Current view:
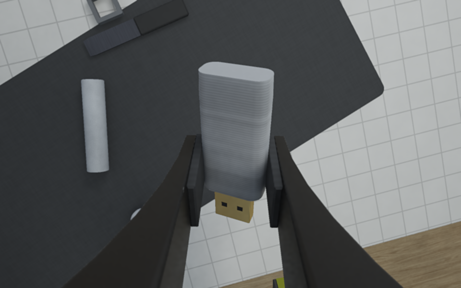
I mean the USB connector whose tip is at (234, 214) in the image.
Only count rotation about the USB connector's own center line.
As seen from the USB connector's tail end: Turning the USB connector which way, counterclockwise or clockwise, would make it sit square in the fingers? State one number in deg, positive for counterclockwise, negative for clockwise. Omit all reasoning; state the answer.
20
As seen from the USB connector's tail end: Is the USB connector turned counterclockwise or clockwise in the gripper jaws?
clockwise
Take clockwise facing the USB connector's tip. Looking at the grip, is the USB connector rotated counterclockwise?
yes
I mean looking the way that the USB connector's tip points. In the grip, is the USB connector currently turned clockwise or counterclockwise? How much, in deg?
20 degrees clockwise
